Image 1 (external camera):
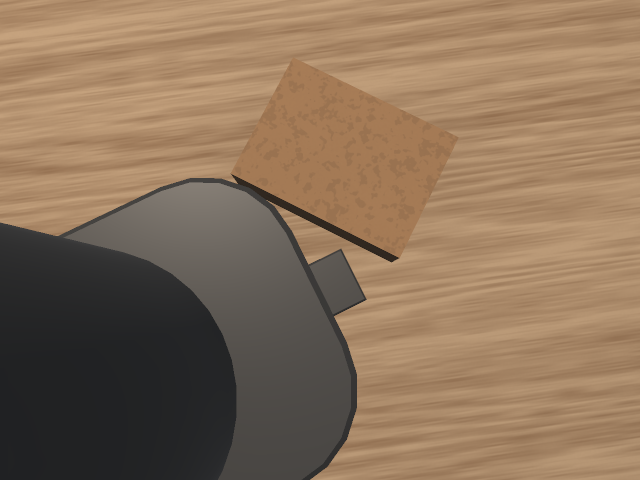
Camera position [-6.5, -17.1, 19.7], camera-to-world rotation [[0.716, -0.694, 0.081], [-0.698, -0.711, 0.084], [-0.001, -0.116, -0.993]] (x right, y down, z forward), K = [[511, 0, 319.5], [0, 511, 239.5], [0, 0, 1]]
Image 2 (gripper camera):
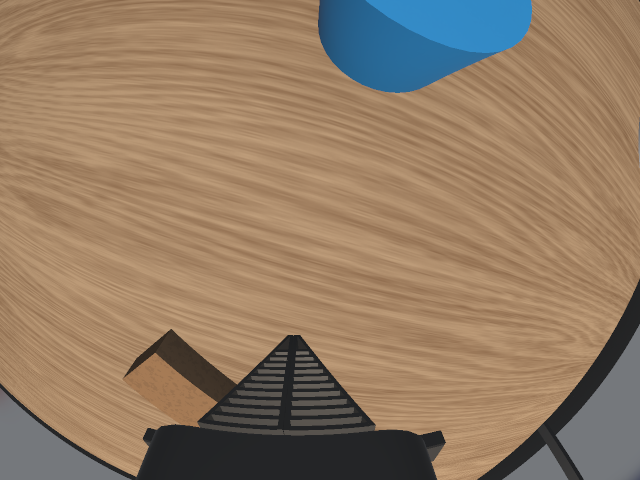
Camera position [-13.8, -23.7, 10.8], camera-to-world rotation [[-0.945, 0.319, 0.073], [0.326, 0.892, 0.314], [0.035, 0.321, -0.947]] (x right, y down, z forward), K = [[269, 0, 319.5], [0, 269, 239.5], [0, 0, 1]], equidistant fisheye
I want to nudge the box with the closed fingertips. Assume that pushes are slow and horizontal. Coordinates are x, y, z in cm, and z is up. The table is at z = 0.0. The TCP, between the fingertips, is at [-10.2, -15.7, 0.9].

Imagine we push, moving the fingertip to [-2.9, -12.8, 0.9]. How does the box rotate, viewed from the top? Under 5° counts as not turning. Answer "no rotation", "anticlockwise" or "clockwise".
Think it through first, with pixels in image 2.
The push goes from [295, 347] to [205, 401].
In image 2, it goes mostly left.
The center of mass is at [186, 390].
The push's line passes below the center of mass.
Pushing left, below the center of mass, turns it clockwise.
Answer: clockwise
